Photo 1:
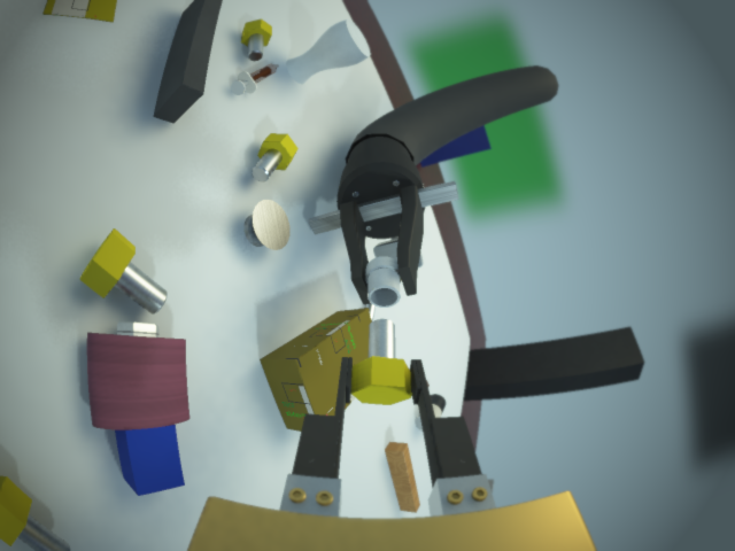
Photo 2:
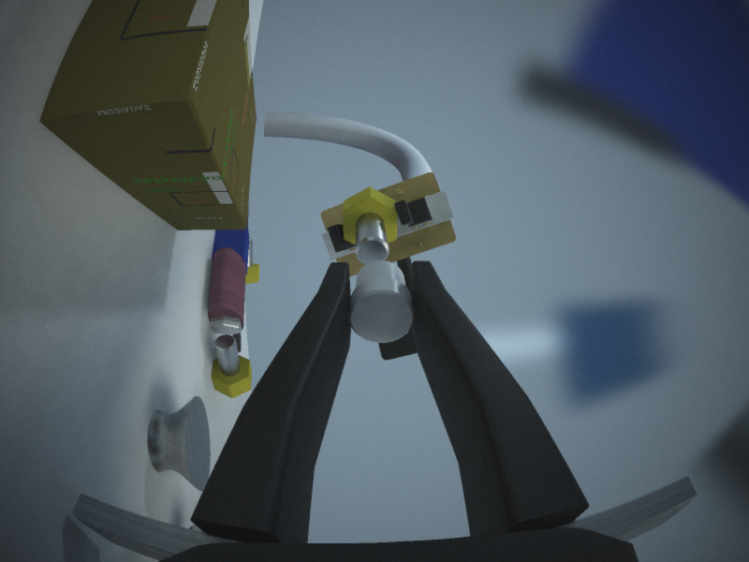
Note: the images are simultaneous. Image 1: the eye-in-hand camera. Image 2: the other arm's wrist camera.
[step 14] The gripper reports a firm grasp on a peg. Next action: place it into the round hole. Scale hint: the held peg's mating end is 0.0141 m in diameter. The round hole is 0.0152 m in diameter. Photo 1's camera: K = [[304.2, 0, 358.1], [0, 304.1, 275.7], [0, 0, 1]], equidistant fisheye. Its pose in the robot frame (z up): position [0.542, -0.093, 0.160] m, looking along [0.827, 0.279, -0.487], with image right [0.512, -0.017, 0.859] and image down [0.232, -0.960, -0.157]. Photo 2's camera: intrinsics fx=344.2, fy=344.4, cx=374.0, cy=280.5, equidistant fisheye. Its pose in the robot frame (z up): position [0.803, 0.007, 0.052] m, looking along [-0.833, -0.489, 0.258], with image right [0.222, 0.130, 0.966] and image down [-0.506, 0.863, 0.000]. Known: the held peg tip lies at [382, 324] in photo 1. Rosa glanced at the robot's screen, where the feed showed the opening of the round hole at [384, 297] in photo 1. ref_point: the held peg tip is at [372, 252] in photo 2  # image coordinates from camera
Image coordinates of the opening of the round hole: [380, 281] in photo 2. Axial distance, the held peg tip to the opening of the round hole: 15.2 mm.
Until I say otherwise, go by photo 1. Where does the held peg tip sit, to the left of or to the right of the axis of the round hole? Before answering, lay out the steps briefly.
Tip at [382, 324], round hole at [384, 297]
Gap along the axis ≈ 15.2 mm
Pushed straight in, it lands at [381, 303]
Its miss has a component of 2.6 px left
Scale that way ≈ 1.75 px/mm
Offset = 2.6 / 1.75 = 1.5 mm
Answer: left
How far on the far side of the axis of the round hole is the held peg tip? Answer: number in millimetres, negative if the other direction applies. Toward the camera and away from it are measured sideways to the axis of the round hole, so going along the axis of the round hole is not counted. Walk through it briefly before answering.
Photo 1: tip at [382, 324], round hole at [384, 297]
Photo 2: tip at [372, 252], round hole at [380, 281]
Let g be the gap along the axis, d the offset away from photo 1's camera, and s the offset to the right in photo 1
s ≈ -1.5 mm
In photo 1 it looks 14.8 mm out along the axis: 0.74 g + 0.67 d = 14.8
In photo 2 it looks 12.0 mm out along the axis: 0.51 g + 0.84 d + 0.19 s = 12.0
Solving: g = 15.0 mm, d = 5.5 mm
Answer: 5.5
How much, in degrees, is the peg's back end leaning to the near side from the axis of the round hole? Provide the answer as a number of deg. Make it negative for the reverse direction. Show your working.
Tip at [382, 324]
30 mm back along its center line: [381, 375]
If it were straight, that would be at [382, 373]
The difference has a component of 2.0 px to the far side
At about 0.95 px/mm, that's 2.0 / 0.95 = 2.1 mm
Its back end leans asin(2.1 / 30) = 4° that way, so its tip points to the near side
Answer: -4
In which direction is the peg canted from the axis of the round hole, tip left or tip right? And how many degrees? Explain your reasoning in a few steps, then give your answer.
Tip at [382, 324]
30 mm back along its center line: [381, 375]
If it were straight, that would be at [382, 373]
The difference has a component of 0.9 px left
At about 2.05 px/mm, that's 0.9 / 2.05 = 0.4 mm
Its back end leans asin(0.4 / 30) = 1° that way, so its tip points right
Answer: right, 1°
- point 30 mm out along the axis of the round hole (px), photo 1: [385, 341]
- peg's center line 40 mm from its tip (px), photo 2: [369, 214]
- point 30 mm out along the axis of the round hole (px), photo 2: [378, 247]
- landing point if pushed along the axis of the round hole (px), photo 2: [372, 270]
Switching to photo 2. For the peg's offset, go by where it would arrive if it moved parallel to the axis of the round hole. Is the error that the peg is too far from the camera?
No
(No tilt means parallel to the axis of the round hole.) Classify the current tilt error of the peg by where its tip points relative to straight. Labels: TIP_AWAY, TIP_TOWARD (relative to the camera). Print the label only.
TIP_AWAY
